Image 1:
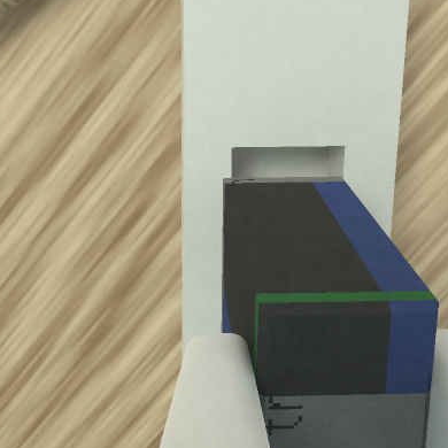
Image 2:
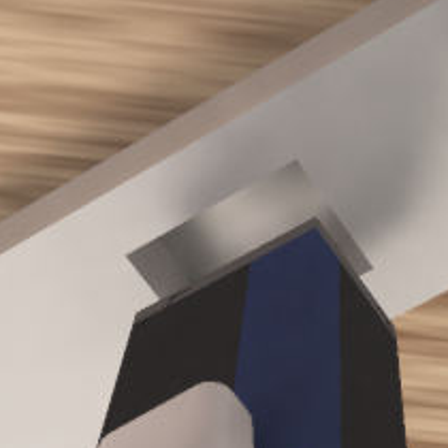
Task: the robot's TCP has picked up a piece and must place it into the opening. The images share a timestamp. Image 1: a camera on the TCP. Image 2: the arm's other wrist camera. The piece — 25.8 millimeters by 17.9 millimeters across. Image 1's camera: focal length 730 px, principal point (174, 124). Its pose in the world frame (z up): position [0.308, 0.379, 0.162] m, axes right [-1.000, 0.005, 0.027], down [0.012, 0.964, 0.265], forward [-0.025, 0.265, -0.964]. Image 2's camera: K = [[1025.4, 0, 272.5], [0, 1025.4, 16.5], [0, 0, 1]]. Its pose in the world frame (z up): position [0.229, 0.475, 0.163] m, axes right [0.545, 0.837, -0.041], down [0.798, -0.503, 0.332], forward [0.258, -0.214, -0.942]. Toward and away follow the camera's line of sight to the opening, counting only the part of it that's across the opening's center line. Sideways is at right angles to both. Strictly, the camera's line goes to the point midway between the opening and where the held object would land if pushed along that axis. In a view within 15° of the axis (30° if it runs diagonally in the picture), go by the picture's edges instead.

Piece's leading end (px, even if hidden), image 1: (279, 254)
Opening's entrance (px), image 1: (285, 221)
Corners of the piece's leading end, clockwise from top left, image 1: (227, 181), (335, 179), (327, 323), (225, 325)
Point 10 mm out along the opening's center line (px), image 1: (296, 247)
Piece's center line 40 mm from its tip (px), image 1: (342, 417)
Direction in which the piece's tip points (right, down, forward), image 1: [-0.03, -0.25, 0.97]
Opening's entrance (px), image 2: (249, 262)
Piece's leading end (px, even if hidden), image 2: (265, 316)
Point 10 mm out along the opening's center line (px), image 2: (243, 308)
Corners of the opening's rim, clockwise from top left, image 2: (124, 255), (296, 159), (374, 268), (205, 357)
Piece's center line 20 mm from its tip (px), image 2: (253, 435)
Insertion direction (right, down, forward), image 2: [0.04, -0.33, 0.94]
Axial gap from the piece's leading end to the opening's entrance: 9.5 mm
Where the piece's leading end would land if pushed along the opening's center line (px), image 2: (268, 272)
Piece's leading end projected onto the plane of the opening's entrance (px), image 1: (269, 229)
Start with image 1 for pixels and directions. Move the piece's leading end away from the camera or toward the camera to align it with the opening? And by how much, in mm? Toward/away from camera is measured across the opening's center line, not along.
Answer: Toward, 0.3 mm
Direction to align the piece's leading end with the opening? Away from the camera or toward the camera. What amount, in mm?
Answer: Toward, 0.3 mm
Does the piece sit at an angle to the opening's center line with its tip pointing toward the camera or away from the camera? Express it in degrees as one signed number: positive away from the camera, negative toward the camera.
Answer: 1
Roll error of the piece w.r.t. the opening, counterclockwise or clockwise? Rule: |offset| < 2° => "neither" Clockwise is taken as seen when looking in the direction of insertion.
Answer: neither
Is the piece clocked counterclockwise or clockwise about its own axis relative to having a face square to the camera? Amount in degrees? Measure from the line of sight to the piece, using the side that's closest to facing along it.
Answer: Clockwise, 21°
